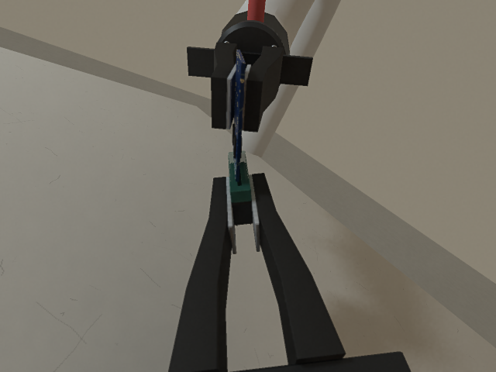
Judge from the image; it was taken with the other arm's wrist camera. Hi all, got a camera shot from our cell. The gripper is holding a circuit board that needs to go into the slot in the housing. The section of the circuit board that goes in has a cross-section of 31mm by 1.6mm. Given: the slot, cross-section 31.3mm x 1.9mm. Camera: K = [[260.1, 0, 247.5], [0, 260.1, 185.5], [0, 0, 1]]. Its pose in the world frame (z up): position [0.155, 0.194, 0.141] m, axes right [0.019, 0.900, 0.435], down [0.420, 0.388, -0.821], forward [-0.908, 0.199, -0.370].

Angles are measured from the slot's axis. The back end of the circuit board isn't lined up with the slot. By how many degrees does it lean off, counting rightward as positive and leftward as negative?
+7°
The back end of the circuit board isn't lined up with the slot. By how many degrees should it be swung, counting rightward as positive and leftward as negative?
-7°
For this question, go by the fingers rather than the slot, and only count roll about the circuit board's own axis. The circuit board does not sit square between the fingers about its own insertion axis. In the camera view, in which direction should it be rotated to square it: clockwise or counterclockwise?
Clockwise
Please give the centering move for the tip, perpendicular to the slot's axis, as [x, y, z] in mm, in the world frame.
[0.7, 1.2, 0.5]
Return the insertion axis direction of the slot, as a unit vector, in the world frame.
[-0.19, 0.49, -0.85]
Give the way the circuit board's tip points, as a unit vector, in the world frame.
[-0.18, 0.37, -0.91]
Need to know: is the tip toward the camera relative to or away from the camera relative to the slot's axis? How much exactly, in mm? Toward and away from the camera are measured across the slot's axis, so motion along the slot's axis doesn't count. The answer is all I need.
0.8 mm away
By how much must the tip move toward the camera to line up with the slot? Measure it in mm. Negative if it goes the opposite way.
0.8
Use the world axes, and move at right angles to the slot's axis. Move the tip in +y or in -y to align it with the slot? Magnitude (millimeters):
1.2 mm +y
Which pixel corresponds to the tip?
(235, 165)
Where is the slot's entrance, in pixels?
(238, 168)
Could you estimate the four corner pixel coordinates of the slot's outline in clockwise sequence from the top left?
(235, 154), (238, 154), (241, 185), (237, 185)
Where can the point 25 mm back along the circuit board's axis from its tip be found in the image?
(237, 120)
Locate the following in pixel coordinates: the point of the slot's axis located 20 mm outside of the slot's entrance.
(234, 134)
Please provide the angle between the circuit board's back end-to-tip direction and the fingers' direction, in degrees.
90
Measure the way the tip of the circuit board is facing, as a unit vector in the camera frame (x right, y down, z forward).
[-0.07, 0.81, 0.58]
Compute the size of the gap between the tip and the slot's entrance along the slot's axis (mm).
1.6
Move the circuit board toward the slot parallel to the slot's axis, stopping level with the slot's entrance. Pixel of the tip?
(235, 167)
